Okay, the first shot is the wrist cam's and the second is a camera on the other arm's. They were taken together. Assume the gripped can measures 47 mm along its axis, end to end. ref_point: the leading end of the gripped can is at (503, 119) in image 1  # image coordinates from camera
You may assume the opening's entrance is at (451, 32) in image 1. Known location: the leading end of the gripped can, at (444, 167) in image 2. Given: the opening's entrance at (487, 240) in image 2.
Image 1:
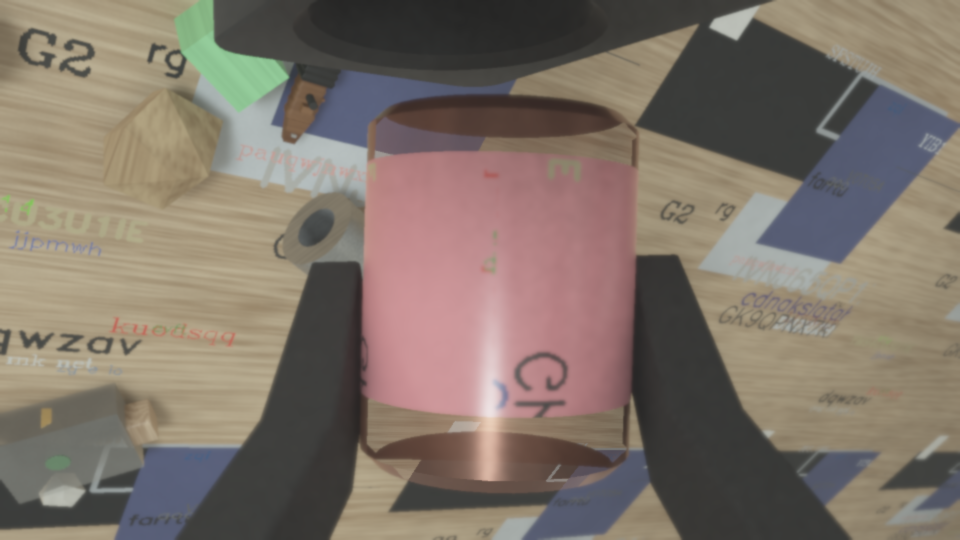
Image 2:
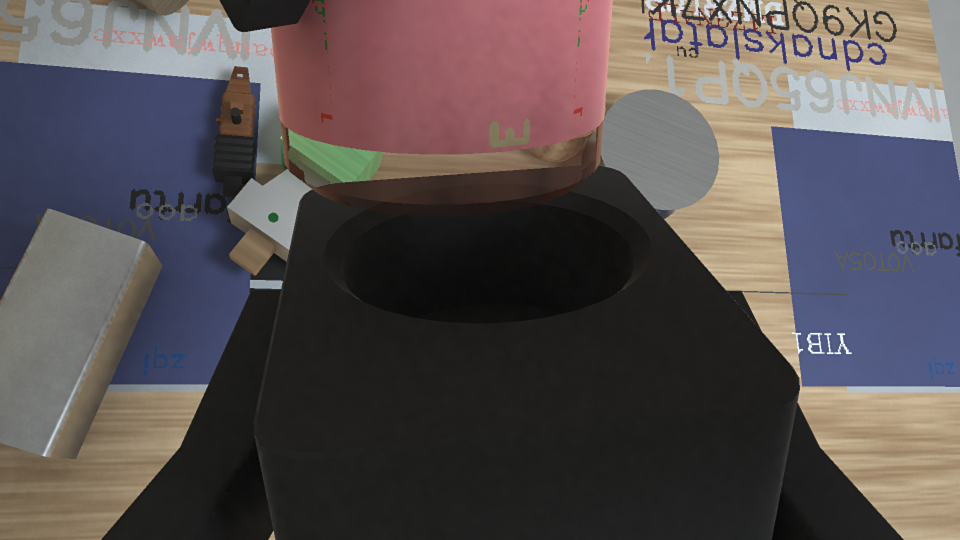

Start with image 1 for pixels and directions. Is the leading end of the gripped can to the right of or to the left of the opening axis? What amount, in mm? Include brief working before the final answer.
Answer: Leading end at (503, 119), opening at (451, 32)
Gap along the axis ≈ 12.0 mm
Pushed straight in, it lands at (501, 31)
Its miss has a component of 49.9 px to the right
Scale that way ≈ 7.24 px/mm
Offset = 49.9 / 7.24 = 6.9 mm
So: 6.9 mm right
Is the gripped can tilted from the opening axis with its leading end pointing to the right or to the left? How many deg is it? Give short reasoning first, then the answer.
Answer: Leading end at (503, 119)
30 mm back along its center line: (496, 335)
If it were straight, that would be at (508, 335)
The difference has a component of 11.2 px to the left
At about 7.2 px/mm, that's 11.2 / 7.2 = 1.6 mm
Its tail end leans asin(1.6 / 30) = 3° that way, so its leading end points to the right
So: 3° right
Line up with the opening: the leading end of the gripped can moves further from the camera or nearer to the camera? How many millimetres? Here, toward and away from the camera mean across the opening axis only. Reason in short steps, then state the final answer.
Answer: Image 1: leading end at (503, 119), opening at (451, 32)
Image 2: leading end at (444, 167), opening at (487, 240)
Let g be the gap along the axis, d the offset away from image 1's camera, and s the offset to the right in image 1
s ≈ 6.9 mm
In image 1 it looks 11.5 mm out along the axis: 0.96 g + 0.28 d - 0.01 s = 11.5
In image 2 it looks -4.9 mm across the axis (right is positive): -0.7 d - 0.71 s = -4.9
Solving: g = 12.1 mm, d = 0.0 mm
So: 0.0 mm
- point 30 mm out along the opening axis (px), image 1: (456, 250)
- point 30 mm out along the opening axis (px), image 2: (480, 4)
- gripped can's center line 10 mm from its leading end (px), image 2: (443, 83)
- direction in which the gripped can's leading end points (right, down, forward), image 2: [-0.01, 0.91, 0.42]
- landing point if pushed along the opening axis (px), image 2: (448, 257)
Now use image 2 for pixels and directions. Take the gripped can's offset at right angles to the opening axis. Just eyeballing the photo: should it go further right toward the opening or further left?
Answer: It should go further right.
